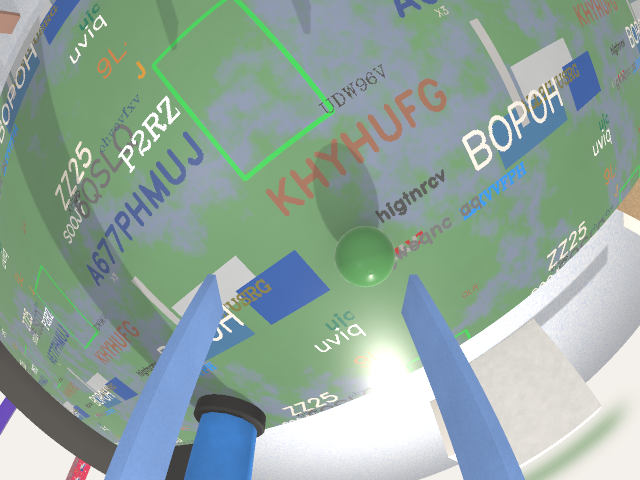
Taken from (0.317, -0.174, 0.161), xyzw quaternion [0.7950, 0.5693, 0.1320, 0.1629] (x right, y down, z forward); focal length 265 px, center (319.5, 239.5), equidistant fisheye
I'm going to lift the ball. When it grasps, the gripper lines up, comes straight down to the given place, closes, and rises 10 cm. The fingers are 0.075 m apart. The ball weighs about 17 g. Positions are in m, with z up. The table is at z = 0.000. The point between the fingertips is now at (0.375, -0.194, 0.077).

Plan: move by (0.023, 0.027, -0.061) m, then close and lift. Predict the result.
It's held firmly, and lifts cleanly.

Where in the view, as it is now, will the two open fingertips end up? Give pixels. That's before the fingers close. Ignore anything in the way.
(304, 253) and (420, 253)

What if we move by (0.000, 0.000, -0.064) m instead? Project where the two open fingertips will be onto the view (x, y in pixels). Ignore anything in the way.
(251, 233) and (373, 233)

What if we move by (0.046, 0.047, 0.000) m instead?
(360, 344) and (493, 328)
